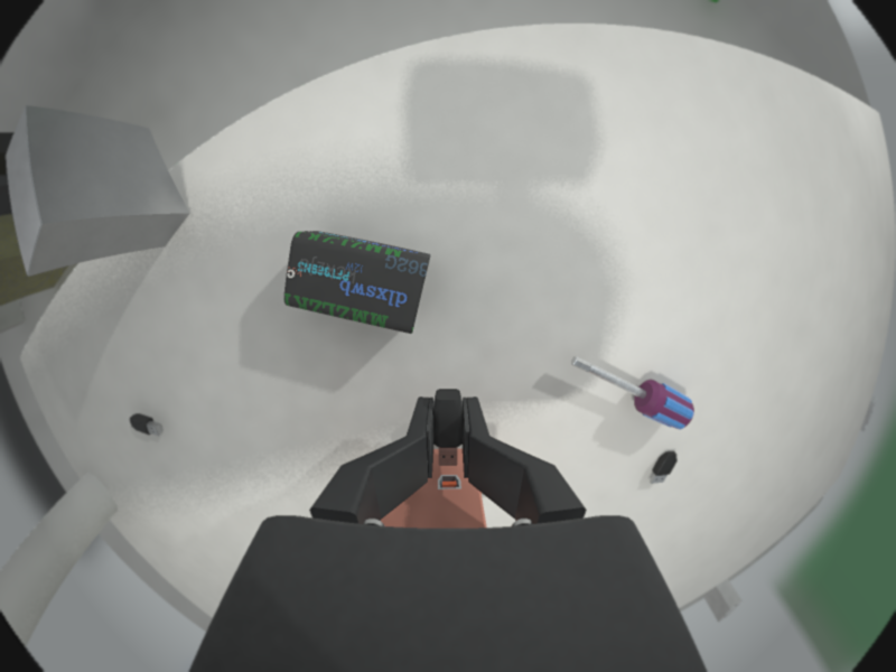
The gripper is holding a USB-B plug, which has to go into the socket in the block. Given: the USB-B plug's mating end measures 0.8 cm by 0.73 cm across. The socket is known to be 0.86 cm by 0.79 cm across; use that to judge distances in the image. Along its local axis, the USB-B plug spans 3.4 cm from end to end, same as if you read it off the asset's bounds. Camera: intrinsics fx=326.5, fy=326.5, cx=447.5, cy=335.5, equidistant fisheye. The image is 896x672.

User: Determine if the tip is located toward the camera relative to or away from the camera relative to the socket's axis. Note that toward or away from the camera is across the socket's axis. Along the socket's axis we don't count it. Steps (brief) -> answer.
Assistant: Tip at (447, 461), socket at (449, 481)
Gap along the axis ≈ 11.1 mm
Pushed straight in, it lands at (447, 479)
Its miss has a component of 2.7 px away from the camera
Scale that way ≈ 1.45 px/mm
Offset = 2.7 / 1.45 = 1.9 mm
Answer: away
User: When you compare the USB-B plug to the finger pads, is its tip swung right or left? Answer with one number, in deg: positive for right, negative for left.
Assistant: 0
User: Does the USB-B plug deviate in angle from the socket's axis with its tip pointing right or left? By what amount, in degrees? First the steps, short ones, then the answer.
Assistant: Tip at (447, 461)
30 mm back along its center line: (447, 403)
If it were straight, that would be at (447, 403)
The difference has a component of 0.0 px left
At about 2.51 px/mm, that's 0.0 / 2.51 = 0.0 mm
Its back end leans asin(0.0 / 30) = 0° that way
Answer: 0°
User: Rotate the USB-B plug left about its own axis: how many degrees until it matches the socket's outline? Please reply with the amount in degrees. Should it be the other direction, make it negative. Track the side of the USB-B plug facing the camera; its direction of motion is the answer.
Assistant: -2
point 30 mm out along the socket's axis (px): (449, 429)
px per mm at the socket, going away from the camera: 1.5
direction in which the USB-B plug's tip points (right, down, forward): [0.00, 0.95, 0.31]
